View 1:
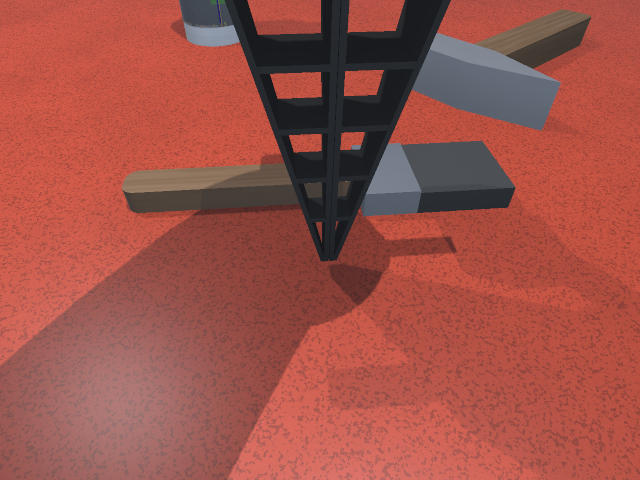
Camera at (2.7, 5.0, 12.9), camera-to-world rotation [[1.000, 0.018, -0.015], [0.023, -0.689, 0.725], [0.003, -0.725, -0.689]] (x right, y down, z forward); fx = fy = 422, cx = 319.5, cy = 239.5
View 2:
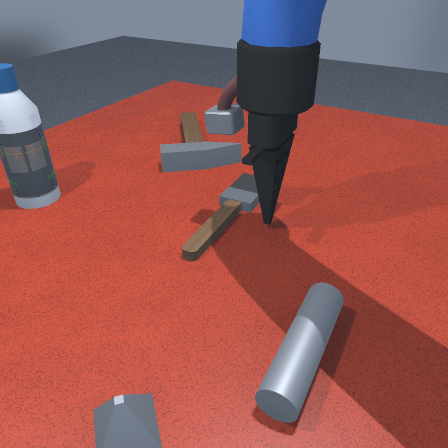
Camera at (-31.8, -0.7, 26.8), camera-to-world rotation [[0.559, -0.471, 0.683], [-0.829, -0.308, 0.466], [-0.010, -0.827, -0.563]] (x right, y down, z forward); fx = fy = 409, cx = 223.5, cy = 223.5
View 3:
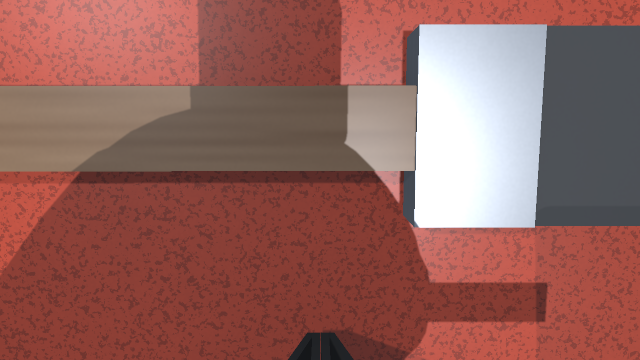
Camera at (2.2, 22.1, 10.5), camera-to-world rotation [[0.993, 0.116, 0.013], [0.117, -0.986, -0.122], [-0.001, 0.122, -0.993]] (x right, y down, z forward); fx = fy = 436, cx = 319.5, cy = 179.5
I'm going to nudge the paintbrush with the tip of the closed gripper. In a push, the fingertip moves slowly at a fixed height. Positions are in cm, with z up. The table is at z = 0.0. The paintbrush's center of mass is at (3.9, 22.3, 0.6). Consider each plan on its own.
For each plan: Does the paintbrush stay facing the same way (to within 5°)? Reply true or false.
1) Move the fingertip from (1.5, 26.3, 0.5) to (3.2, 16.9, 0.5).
false
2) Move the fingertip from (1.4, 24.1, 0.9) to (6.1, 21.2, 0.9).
true
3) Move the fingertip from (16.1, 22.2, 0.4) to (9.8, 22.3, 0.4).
true
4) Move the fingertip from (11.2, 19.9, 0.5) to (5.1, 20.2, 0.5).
true
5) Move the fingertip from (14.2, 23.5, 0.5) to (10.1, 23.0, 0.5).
true
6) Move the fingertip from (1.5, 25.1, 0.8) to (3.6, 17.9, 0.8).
false
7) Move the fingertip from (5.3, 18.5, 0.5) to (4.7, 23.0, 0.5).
false
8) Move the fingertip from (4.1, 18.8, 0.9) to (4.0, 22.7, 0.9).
true
